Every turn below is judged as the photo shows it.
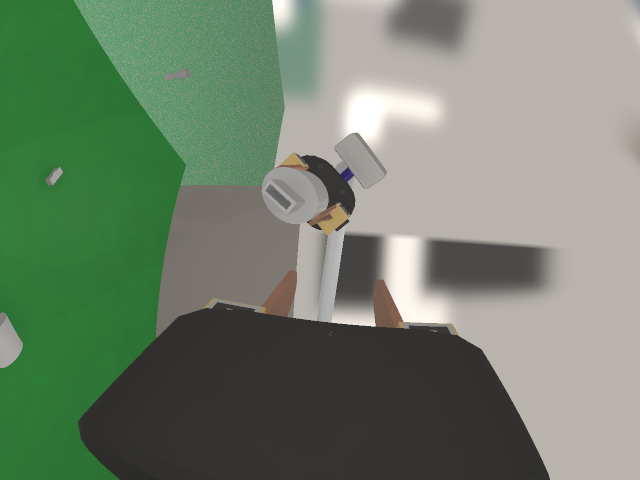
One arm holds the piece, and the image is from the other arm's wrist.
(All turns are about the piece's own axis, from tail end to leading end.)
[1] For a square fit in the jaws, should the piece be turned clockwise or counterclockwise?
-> clockwise
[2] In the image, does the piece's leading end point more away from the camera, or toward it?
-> toward
